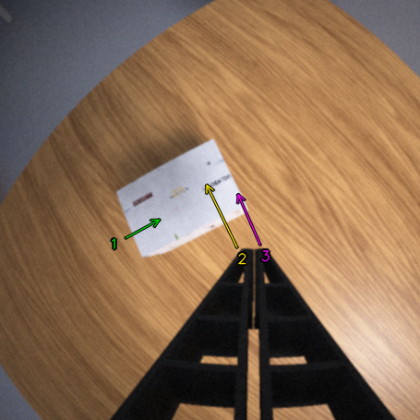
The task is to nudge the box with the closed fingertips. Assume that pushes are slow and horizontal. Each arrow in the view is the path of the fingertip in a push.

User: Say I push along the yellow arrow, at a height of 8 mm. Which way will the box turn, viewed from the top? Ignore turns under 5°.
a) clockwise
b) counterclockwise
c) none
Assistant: b
